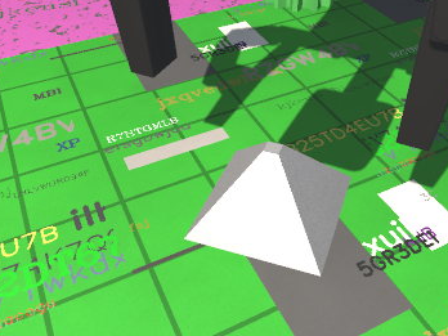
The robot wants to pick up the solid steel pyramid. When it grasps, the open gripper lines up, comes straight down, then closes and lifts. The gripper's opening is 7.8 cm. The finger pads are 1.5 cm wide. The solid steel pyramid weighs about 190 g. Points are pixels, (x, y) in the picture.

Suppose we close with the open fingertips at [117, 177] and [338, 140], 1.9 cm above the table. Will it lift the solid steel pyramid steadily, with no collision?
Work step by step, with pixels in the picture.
Way in: clear.
The fingers overlap it by 0.9 cm from their tips.
They meet a corner or a slope.
That's too steep for friction to hold.
Answer: No.
